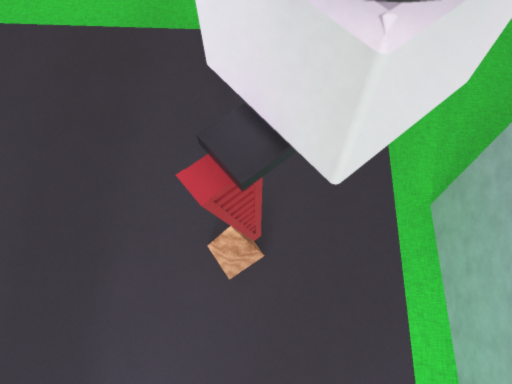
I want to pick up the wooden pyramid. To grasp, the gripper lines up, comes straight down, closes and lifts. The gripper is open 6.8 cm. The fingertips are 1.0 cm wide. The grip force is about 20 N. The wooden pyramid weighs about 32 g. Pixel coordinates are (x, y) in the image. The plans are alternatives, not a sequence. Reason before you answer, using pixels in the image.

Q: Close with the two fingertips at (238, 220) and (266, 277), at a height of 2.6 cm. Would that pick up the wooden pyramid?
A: Way in: clear.
The fingers overlap it by 2.0 cm from their tips.
Width at the pads: 2.9 cm
Once gripped, the pads press on it about 15° from head-on.
Weight: about 32 g
Center of mass: (234, 245), 1.3 cm horizontally from the middle of where it's gripped
The pads can hold that.
Answer: Yes.

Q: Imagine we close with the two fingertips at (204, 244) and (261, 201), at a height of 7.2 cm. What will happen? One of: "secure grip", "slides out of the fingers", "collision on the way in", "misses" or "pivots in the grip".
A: Way in: clear.
Between the pads: nothing. They close 0.3 cm short of it.
Answer: misses

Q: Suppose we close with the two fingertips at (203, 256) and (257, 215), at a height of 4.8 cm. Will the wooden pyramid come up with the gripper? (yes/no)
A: Way in: clear.
The fingers overlap it by 2.2 cm from their tips.
Width at the pads: 1.7 cm
Once gripped, the pads press on it about 15° from head-on.
Weight: about 32 g
Center of mass: (234, 245), 0.1 cm horizontally from the middle of where it's gripped
The pads can hold that.
Answer: yes
